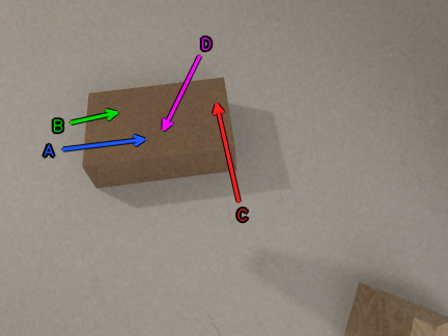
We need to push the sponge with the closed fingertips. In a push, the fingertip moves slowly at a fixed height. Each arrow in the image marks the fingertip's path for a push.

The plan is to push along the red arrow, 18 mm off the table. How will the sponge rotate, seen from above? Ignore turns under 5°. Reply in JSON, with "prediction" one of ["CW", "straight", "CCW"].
{"prediction": "CCW"}

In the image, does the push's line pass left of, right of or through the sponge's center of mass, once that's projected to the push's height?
Right of it

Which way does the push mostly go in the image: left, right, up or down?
up
